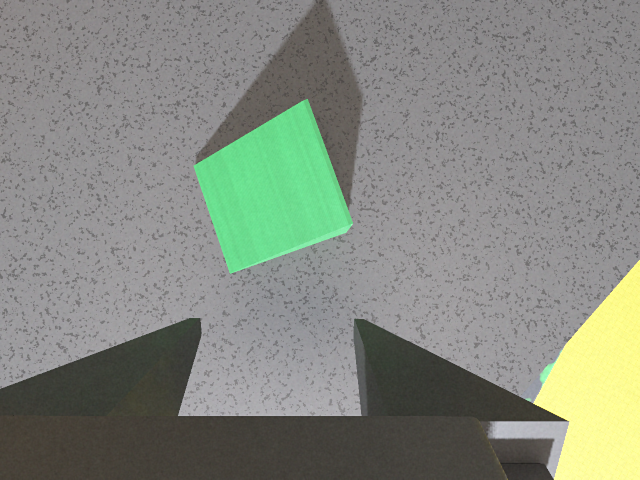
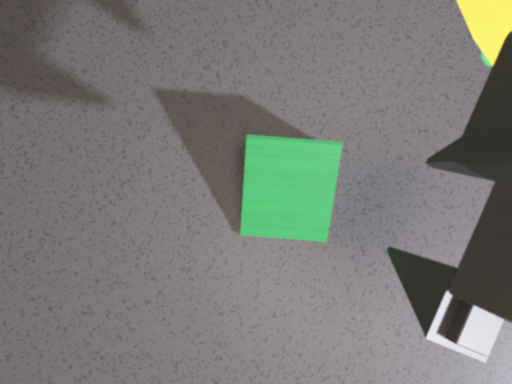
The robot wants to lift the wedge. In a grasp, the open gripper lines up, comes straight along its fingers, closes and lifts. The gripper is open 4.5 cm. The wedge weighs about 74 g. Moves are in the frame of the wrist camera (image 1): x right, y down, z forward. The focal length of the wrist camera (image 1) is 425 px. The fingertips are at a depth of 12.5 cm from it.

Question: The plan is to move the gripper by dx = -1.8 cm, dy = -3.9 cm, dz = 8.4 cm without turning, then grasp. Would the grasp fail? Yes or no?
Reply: Yes

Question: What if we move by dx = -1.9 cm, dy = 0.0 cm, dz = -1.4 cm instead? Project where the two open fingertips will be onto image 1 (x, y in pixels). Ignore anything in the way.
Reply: [114, 336] and [286, 337]

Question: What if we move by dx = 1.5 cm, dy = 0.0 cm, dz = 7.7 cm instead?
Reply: [277, 294] and [371, 294]

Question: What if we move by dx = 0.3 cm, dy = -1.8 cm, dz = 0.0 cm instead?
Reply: [210, 265] and [362, 266]

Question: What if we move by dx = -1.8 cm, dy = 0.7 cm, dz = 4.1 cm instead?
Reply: [184, 321] and [299, 321]

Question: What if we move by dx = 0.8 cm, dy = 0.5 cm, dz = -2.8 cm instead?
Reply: [202, 374] and [398, 374]

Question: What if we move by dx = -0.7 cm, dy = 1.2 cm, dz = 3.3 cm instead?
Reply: [207, 339] and [328, 340]

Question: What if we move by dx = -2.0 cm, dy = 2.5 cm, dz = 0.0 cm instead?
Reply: [131, 410] and [284, 411]

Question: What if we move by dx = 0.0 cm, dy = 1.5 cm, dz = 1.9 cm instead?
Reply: [216, 358] and [349, 359]
